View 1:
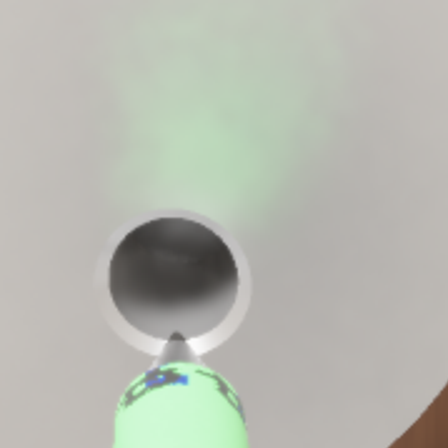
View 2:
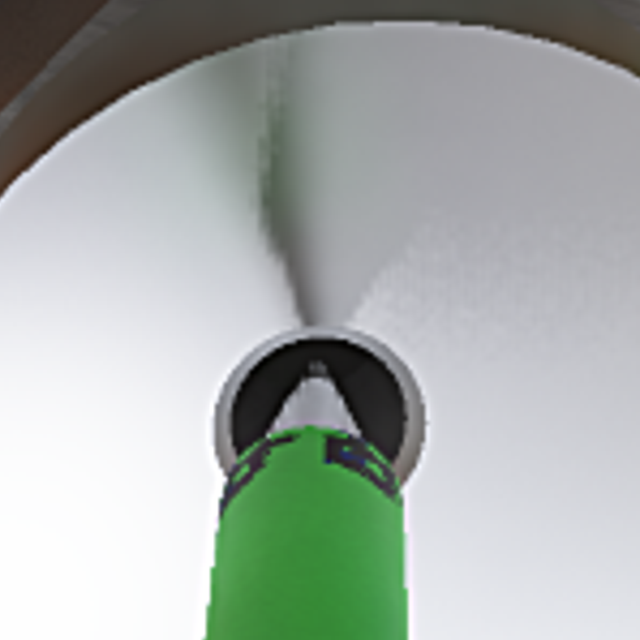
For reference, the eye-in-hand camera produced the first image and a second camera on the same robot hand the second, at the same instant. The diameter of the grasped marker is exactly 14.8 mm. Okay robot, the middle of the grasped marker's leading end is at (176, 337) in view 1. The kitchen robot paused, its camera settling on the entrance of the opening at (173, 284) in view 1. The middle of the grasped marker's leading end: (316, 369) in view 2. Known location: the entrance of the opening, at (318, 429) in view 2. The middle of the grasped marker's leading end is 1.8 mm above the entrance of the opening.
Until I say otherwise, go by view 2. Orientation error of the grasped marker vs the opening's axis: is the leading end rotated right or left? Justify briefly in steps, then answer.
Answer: Leading end at (316, 369)
30 mm back along its center line: (311, 512)
If it were straight, that would be at (332, 500)
The difference has a component of 22.4 px left
At about 12.59 px/mm, that's 22.4 / 12.59 = 1.8 mm
Its back end leans asin(1.8 / 30) = 3° that way, so its leading end points right
Answer: right
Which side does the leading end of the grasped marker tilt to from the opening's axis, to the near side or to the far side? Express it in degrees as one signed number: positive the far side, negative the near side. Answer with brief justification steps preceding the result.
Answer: If it were straight, the grasped marker would be seen about 20° from end-on
It's seen about 22° from end-on
Its back end leans 22 - 20 = 2° to the far side, so its leading end points to the near side
Answer: -2
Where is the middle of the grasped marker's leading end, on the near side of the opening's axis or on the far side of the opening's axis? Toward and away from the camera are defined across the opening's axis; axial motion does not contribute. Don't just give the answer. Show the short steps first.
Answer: View 2: leading end at (316, 369), opening at (318, 429)
View 1: leading end at (176, 337), opening at (173, 284)
Let g be the gap along the axis, d the offset away from view 2's camera, and s the offset to the right in view 2
s ≈ 0.4 mm
In view 2 it looks -5.3 mm out along the axis: 0.36 g + 0.93 d = -5.3
In view 1 it looks 6.5 mm out along the axis: 0.34 g - 0.91 d + 0.25 s = 6.5
Solving: g = 1.8 mm, d = -6.4 mm
Answer: near side
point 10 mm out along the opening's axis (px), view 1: (169, 312)
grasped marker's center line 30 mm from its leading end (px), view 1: (180, 424)
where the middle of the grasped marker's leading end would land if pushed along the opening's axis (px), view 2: (316, 363)
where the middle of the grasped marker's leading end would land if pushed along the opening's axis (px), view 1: (177, 332)
